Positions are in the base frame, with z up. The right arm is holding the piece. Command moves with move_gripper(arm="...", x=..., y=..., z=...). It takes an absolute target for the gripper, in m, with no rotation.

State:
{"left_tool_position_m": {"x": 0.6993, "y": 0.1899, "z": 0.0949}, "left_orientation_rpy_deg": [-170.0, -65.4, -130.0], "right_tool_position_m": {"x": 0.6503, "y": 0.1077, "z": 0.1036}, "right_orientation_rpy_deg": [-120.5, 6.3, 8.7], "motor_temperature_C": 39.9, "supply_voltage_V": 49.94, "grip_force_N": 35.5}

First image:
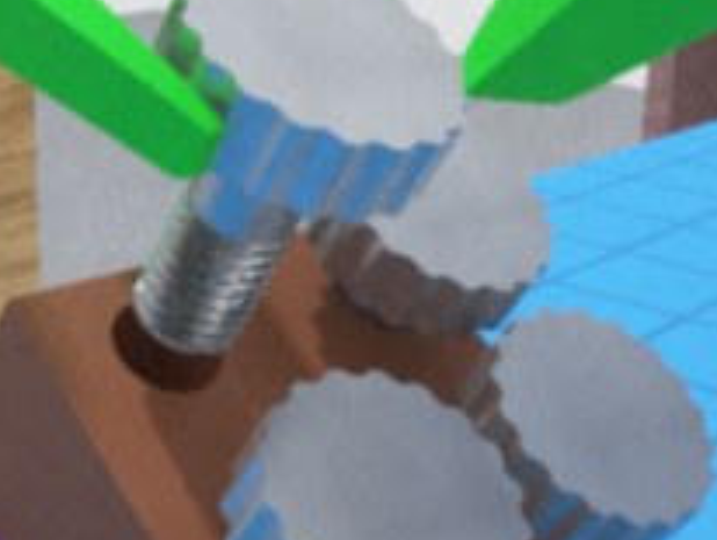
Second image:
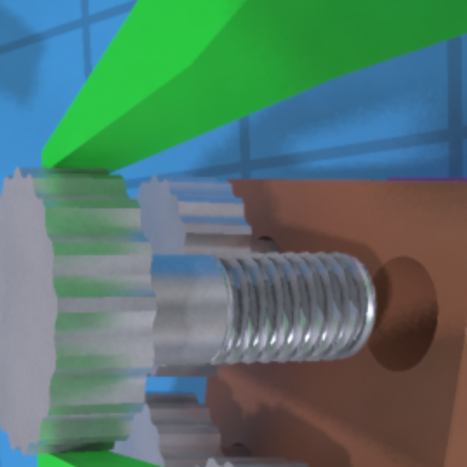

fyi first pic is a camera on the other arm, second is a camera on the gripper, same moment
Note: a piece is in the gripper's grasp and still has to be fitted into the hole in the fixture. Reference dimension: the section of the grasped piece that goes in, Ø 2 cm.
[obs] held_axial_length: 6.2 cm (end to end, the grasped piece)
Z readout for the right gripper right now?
0.1036

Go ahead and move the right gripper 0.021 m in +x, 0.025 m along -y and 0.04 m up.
move_gripper(arm="right", x=0.6713, y=0.0827, z=0.1436)

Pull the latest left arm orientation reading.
[-170.0, -65.4, -130.0]
